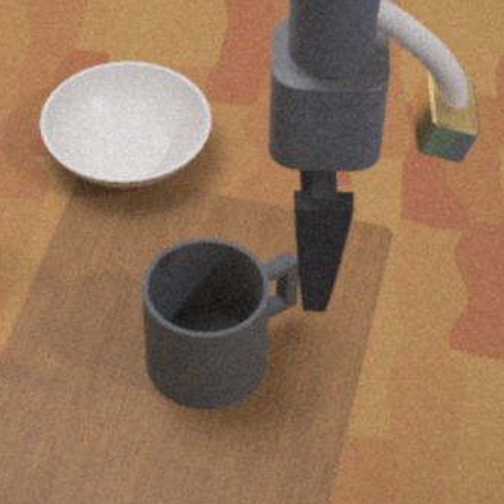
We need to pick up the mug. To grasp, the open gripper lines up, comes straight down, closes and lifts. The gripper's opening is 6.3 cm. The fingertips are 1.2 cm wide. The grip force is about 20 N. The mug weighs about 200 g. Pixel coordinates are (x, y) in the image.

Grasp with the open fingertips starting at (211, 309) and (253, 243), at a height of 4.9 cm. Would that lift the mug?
Yes.
